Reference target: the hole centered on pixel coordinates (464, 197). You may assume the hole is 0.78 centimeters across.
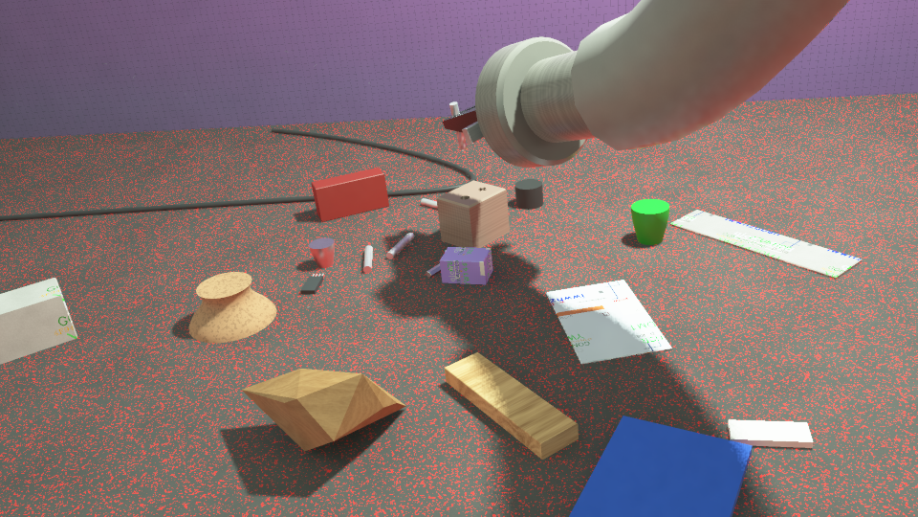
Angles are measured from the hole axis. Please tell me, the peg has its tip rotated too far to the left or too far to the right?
Too far to the right.
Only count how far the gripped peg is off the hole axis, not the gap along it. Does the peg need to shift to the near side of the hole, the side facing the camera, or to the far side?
near
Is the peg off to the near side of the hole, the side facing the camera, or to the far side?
far
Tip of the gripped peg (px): [464, 150]
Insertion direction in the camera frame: [0.10, 0.89, 0.44]
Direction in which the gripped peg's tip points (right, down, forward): [0.21, 0.83, 0.52]
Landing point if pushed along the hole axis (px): [468, 191]
